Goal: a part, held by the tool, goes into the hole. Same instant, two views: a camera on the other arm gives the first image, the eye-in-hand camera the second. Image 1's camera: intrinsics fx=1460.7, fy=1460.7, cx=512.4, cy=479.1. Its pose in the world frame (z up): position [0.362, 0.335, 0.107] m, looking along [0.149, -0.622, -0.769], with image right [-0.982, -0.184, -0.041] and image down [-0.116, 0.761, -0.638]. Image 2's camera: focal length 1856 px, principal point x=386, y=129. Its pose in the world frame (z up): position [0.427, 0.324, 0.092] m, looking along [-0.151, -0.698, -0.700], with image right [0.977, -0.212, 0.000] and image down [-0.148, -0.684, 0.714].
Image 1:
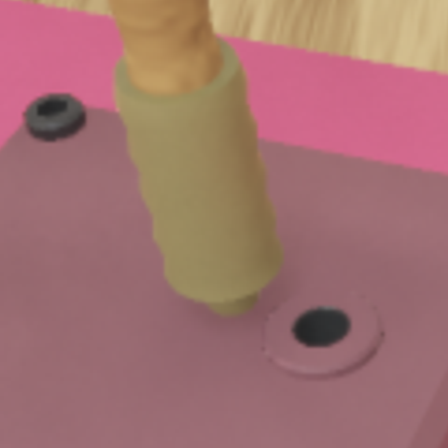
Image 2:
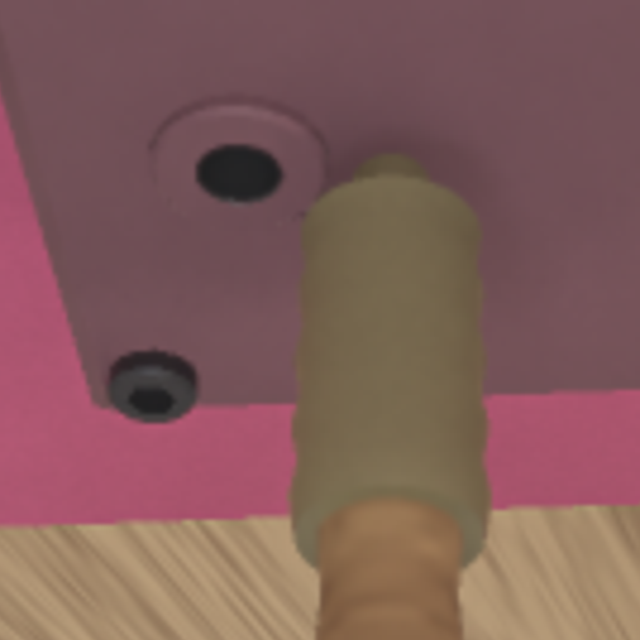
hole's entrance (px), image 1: x=321, y=326
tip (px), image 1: x=233, y=299
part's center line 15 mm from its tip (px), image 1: x=201, y=169
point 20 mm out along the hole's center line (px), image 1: x=285, y=147
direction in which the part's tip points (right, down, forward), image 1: [0.04, 0.64, 0.77]
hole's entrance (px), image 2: x=239, y=174
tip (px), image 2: x=391, y=179
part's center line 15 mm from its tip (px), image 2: x=390, y=379
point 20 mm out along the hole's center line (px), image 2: x=218, y=449
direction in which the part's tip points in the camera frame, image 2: [0.00, -0.72, 0.70]
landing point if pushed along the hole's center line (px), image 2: x=391, y=177
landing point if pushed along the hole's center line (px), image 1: x=233, y=300

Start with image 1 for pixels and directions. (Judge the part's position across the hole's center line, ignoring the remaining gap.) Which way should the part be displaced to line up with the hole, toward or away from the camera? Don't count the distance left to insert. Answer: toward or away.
toward

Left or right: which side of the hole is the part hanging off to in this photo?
left

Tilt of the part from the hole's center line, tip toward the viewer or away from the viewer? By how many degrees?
0°

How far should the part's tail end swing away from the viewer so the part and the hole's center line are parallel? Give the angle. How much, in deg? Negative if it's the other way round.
0

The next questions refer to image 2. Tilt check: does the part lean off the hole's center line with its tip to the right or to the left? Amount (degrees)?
0°
